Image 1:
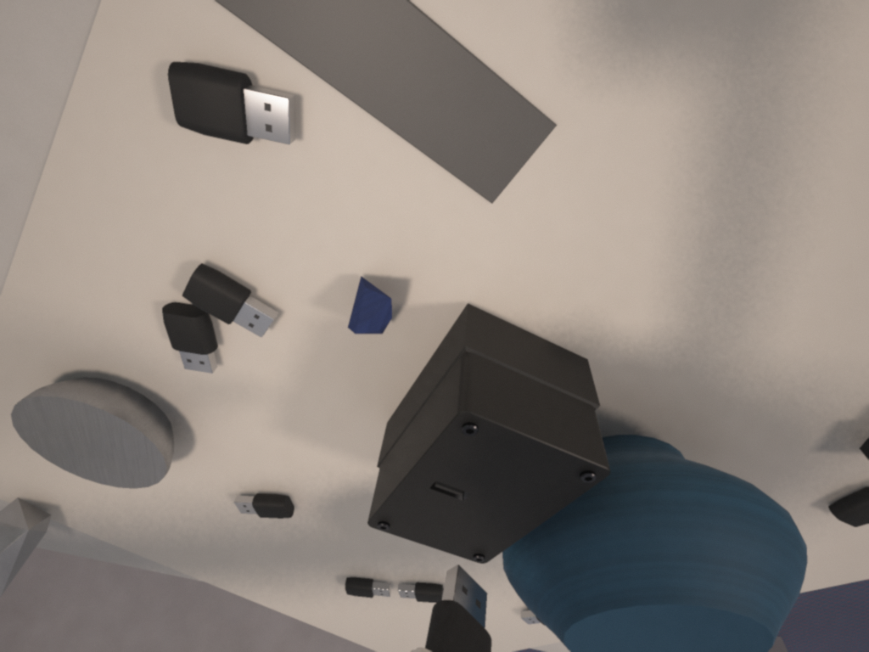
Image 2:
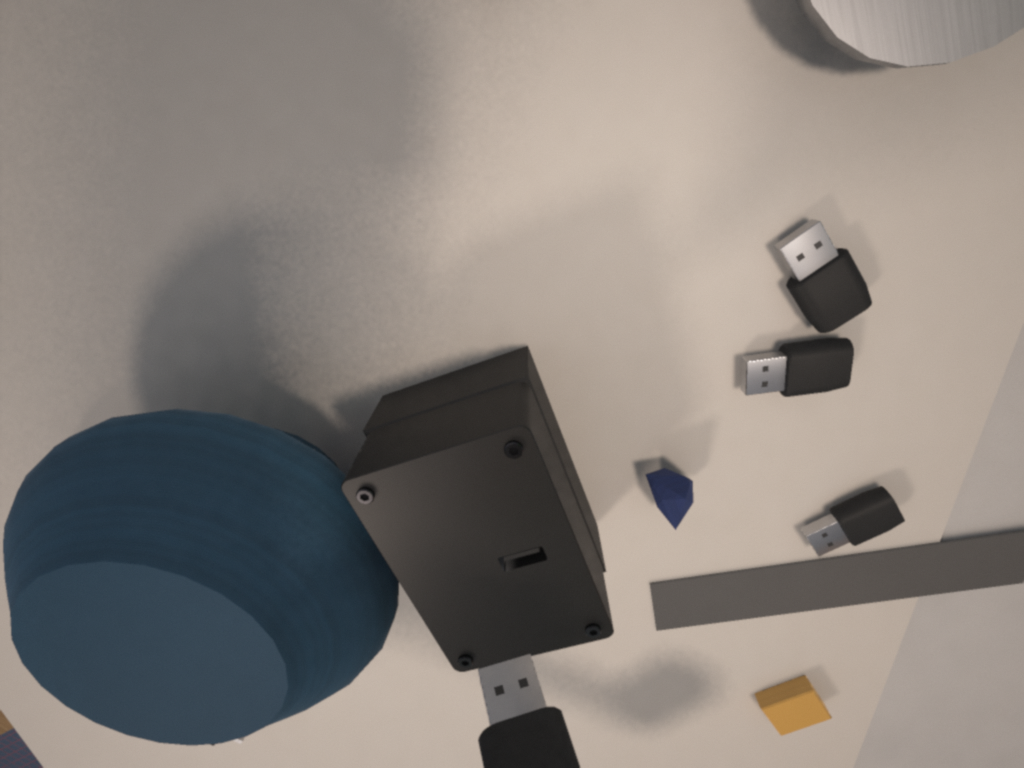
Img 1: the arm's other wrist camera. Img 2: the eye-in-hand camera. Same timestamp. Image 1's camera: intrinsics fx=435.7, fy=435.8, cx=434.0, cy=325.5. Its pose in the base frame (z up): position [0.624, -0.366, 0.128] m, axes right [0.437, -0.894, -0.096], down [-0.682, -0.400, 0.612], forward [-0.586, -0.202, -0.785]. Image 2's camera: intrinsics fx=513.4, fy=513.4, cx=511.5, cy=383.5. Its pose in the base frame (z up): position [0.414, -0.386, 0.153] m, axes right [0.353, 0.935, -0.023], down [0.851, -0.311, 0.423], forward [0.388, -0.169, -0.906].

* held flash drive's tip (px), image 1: (467, 581)
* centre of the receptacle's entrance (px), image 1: (450, 491)
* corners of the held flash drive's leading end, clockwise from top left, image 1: (446, 570), (458, 563), (487, 592), (475, 599)
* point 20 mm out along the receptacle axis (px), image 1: (445, 554)
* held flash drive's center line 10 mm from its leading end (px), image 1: (463, 615)
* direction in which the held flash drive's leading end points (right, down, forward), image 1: [0.17, -0.31, 0.94]
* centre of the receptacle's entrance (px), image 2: (522, 559)
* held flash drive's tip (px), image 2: (504, 665)
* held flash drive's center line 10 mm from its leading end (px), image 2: (517, 712)
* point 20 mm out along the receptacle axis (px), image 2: (522, 622)
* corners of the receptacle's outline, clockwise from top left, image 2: (496, 558), (542, 545), (548, 560), (503, 571)
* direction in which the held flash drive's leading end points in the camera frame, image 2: [-0.27, -0.55, 0.79]
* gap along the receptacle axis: 26.9 mm
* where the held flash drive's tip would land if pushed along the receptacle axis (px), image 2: (508, 573)
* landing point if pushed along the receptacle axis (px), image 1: (470, 491)

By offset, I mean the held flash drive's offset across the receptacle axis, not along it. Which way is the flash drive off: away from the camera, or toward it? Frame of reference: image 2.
away

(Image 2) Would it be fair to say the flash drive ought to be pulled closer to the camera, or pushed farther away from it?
pulled

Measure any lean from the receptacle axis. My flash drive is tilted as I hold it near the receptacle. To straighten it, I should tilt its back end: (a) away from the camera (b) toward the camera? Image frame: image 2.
b

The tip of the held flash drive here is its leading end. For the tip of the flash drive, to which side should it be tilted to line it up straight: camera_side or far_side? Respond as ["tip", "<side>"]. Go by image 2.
["tip", "far_side"]

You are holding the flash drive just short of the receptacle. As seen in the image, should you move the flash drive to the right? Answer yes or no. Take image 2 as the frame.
Yes

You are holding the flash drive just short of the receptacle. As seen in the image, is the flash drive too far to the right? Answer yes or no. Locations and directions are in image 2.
No

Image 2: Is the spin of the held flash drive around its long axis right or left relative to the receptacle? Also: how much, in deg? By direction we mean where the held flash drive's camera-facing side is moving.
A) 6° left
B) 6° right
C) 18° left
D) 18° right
D

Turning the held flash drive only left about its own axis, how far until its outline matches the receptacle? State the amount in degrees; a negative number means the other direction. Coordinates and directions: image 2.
18

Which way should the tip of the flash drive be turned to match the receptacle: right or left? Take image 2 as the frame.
Right
